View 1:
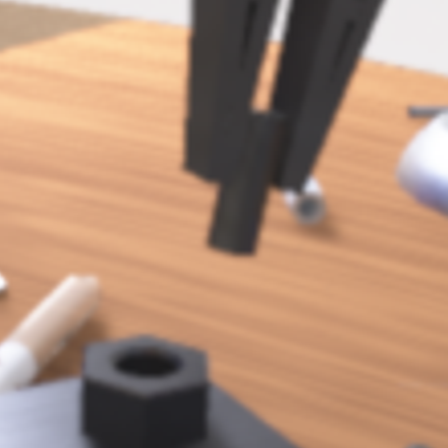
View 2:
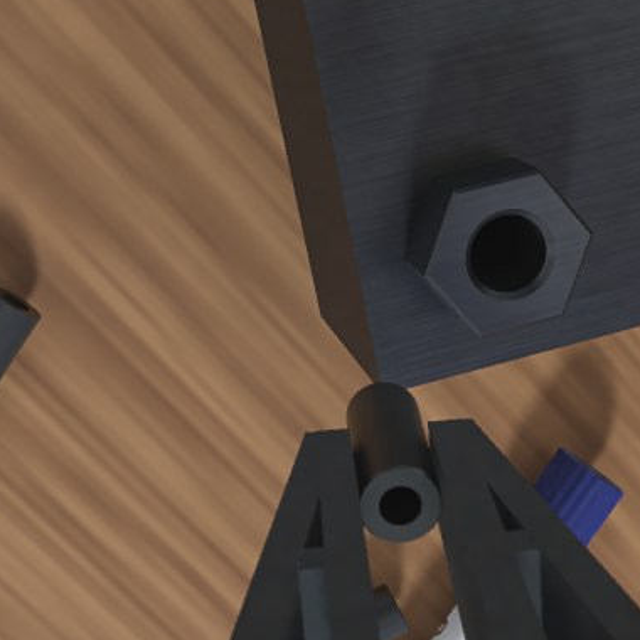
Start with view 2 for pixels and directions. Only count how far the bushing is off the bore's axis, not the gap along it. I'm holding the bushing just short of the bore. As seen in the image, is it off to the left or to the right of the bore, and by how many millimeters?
To the left, 16.1 mm
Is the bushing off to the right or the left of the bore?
It's off to the left.
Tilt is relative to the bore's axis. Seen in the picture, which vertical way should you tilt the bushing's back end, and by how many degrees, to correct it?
Up, 3.4°
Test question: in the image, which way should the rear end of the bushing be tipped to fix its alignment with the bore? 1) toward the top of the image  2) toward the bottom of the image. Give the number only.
1
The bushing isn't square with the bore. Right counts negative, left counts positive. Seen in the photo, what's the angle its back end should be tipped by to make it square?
-9.8°
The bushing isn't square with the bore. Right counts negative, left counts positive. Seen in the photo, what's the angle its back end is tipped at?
9.8°
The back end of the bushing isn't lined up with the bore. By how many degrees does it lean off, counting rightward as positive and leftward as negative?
-9.8°
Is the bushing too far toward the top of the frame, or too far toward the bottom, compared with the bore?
Too far toward the bottom
